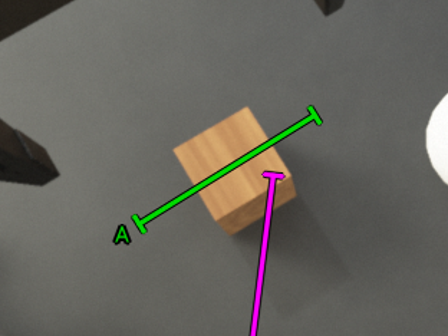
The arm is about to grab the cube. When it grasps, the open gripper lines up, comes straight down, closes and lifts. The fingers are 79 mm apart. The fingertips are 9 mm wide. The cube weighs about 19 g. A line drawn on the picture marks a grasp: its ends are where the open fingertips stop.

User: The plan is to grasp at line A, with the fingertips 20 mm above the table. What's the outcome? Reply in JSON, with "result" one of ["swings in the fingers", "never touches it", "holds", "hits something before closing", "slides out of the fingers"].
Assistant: {"result": "holds"}
